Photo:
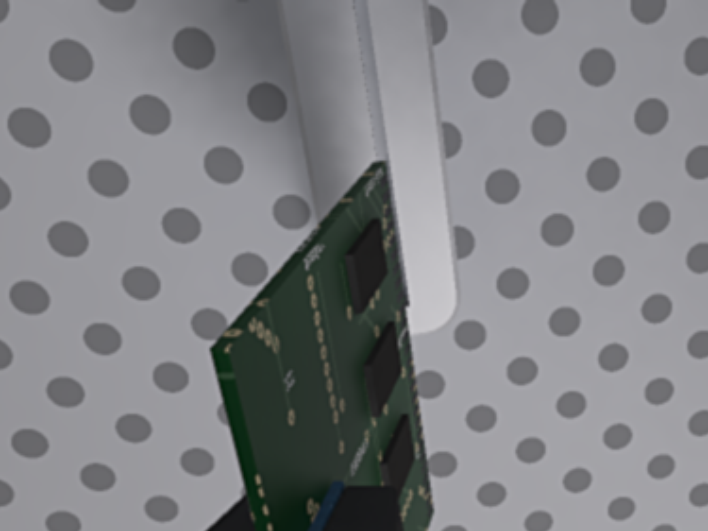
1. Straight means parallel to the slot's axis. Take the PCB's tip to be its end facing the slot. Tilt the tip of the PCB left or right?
Left

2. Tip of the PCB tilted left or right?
Right

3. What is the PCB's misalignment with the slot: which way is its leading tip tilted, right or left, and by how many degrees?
Right, 15 degrees

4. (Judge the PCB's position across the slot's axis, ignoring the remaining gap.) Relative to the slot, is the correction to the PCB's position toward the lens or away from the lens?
Toward the lens

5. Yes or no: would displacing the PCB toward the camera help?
Yes
